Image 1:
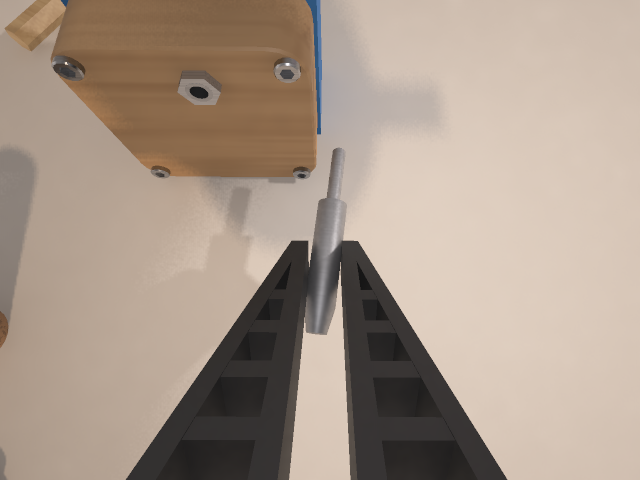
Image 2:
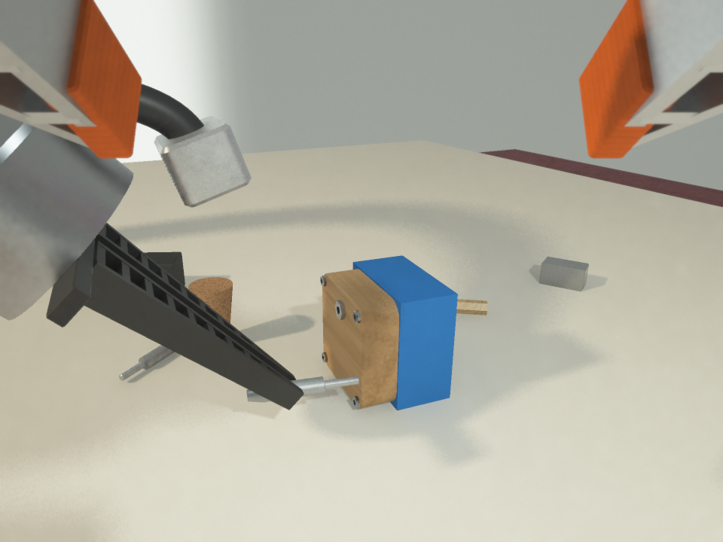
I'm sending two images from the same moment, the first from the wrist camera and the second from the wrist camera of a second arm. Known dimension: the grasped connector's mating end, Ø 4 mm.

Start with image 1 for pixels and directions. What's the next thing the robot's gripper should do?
Swing the grasped connector's back end 6° right, pivoting on its tip. Shift the grasped connector 38.7 mm left and 15.8 mm closer to the camera. Then slide it straight in.
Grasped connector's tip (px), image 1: (339, 150)
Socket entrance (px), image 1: (199, 92)
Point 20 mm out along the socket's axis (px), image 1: (188, 163)
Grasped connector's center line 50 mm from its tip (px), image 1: (318, 316)
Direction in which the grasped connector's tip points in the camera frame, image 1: [0.12, -0.94, 0.32]
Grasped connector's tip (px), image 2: (358, 379)
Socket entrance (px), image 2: (338, 310)
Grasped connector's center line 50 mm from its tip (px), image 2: (256, 394)
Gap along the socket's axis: 2.5 mm
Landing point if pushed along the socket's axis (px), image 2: (363, 378)
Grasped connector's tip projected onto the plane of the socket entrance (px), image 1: (339, 143)
